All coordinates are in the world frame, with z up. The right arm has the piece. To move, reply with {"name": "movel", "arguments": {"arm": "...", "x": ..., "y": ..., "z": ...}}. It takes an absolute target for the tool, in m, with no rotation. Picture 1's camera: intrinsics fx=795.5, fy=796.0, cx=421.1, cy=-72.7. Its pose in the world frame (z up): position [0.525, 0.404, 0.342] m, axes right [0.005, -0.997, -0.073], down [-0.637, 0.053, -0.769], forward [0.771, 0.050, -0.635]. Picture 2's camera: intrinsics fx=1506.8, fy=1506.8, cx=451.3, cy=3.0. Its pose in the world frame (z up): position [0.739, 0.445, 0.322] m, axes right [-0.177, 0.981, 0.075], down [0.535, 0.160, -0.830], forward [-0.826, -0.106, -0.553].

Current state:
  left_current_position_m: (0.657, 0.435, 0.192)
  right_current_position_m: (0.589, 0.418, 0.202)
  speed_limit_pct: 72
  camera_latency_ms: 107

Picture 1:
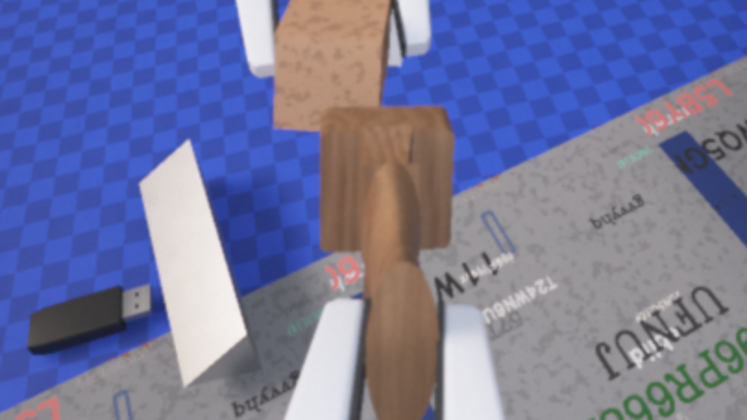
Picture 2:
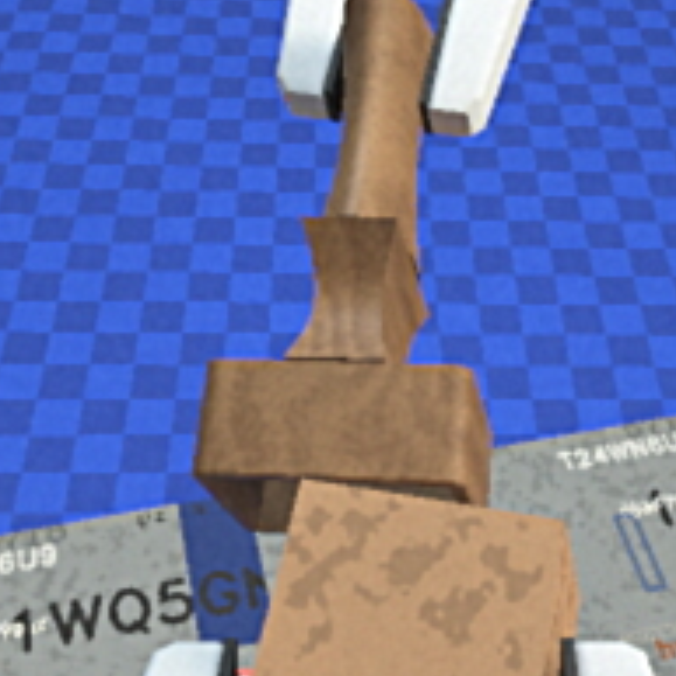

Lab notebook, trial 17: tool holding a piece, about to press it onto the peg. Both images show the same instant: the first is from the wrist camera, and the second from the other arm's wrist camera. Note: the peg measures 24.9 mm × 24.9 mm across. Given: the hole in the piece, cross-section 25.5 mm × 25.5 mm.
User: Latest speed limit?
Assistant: 72%
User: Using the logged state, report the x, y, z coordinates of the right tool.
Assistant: (0.589, 0.418, 0.202)
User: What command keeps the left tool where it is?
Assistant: {"name": "movel", "arguments": {"arm": "left", "x": 0.657, "y": 0.435, "z": 0.192}}
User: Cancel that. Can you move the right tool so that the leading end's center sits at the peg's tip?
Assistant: {"name": "movel", "arguments": {"arm": "right", "x": 0.601, "y": 0.431, "z": 0.216}}
